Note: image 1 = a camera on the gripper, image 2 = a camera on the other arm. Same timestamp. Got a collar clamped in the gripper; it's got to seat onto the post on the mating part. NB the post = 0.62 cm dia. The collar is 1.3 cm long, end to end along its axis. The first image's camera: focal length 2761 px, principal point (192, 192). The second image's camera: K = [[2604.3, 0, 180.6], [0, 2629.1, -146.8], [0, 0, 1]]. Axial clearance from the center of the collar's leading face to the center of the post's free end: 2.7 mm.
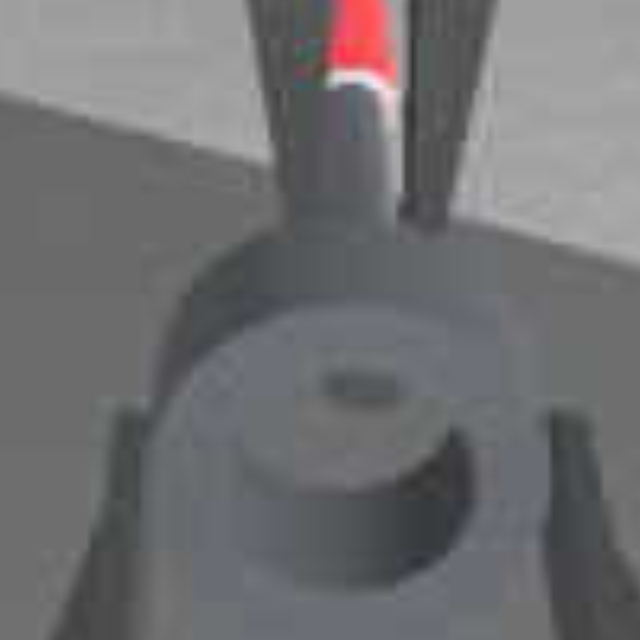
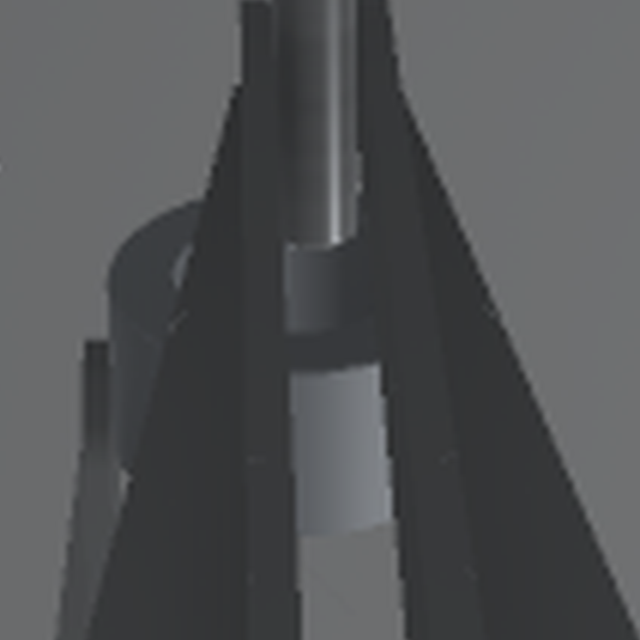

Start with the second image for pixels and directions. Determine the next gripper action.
It's lined up and straight, so slide it straight on.
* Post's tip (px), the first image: (369, 379)
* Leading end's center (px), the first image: (343, 385)
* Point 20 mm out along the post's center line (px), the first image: (380, 528)
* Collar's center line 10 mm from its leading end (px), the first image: (347, 458)
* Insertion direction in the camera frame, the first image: [0.02, -0.43, 0.90]
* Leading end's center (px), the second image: (289, 271)
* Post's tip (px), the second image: (314, 232)
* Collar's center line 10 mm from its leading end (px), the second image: (290, 390)
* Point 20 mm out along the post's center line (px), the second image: (316, 466)
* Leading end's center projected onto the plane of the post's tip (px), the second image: (288, 239)
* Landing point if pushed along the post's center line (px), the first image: (342, 367)

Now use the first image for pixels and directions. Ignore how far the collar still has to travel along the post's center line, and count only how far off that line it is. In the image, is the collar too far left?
Yes

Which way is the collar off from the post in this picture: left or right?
left
